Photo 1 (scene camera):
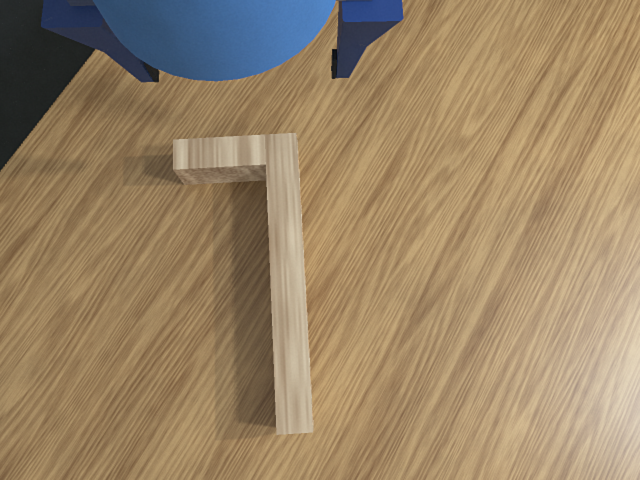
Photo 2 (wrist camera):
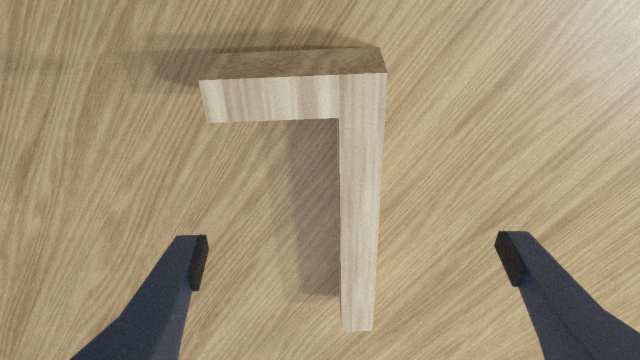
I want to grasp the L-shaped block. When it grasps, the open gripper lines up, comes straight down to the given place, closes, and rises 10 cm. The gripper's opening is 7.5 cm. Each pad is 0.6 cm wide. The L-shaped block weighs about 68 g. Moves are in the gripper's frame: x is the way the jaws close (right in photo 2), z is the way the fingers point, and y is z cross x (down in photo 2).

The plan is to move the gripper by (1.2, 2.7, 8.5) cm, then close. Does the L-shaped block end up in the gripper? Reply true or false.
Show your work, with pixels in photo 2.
Open fingertips: (278, 147) and (446, 145)
Their height above the table: 2.1 cm
Way in: clear.
The fingers overlap it by 0.5 cm from their tips.
Width at the pads: 1.8 cm
Once gripped, the pads press on it head-on.
Weight: about 68 g
Center of mass: (339, 187), 3.0 cm horizontally from the middle of where it's gripped
The pads can hold that.
Answer: true

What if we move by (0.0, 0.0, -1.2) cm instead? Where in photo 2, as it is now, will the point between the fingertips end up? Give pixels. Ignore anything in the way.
(356, 275)

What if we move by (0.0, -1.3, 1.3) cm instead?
(351, 171)

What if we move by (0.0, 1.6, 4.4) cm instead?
(341, 183)

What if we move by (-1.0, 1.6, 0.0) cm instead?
(315, 279)

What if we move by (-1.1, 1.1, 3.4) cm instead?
(309, 190)

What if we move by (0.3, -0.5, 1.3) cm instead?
(360, 192)

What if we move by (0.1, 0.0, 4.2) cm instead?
(345, 149)
